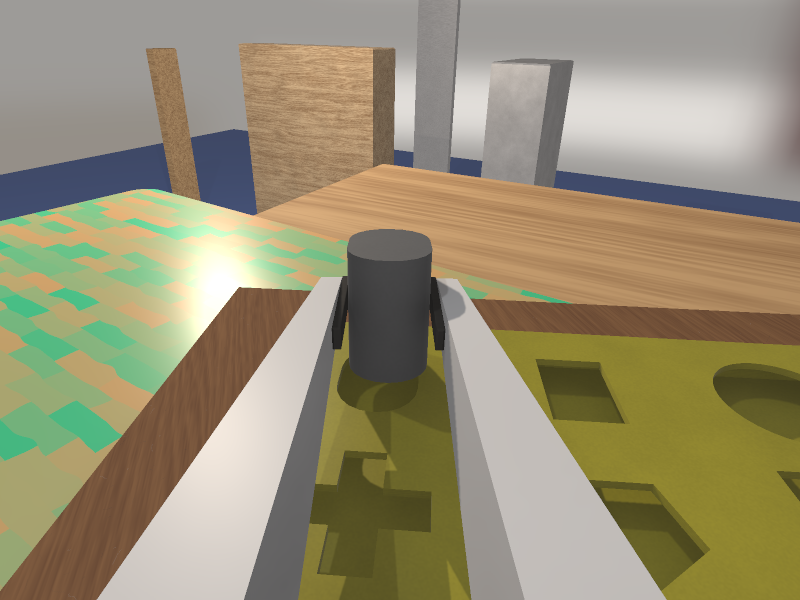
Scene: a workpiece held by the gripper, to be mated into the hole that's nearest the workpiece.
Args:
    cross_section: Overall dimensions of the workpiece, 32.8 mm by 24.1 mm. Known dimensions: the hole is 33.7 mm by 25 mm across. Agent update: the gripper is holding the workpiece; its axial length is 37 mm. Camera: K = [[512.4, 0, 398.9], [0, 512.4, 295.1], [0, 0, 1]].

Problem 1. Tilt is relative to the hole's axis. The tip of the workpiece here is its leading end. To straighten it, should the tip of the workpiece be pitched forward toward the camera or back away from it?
The tip should be pitched back away from the camera.
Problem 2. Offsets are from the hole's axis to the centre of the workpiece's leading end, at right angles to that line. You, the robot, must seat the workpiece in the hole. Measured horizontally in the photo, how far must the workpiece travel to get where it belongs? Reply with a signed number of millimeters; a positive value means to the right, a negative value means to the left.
-2.9 mm
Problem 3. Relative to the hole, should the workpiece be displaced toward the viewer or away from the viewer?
Toward the viewer
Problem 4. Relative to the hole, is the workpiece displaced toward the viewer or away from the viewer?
Away from the viewer
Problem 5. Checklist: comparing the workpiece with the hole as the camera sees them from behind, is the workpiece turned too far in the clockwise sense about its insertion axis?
No
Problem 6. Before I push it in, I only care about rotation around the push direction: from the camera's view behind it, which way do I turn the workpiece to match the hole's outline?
Clockwise
